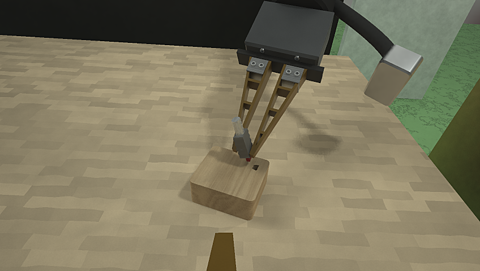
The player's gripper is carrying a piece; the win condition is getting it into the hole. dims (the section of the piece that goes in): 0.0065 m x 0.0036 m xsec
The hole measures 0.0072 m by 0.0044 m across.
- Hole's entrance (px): (255, 167)
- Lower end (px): (249, 159)
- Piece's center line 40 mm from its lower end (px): (236, 121)
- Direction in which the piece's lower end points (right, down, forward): [0.26, 0.81, 0.52]
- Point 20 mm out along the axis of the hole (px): (257, 150)
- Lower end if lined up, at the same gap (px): (255, 162)
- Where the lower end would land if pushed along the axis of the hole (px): (248, 164)
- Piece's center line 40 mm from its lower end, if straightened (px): (252, 122)

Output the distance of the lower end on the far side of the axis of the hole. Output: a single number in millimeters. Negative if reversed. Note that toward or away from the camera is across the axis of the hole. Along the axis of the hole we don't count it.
3.0

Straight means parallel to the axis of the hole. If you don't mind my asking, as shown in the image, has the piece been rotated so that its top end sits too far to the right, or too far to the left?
Its top end sits 19° too far to the left.

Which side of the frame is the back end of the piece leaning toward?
Left

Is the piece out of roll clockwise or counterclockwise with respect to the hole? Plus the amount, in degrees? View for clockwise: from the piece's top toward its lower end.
Unclear from this view: somewhere between 24° clockwise and 23° counterclockwise. I'd look again from closer, or from another side.

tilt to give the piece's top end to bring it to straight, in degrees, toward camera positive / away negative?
+4°

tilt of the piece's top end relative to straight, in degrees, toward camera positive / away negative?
-4°
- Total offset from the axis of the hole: 7.0 mm
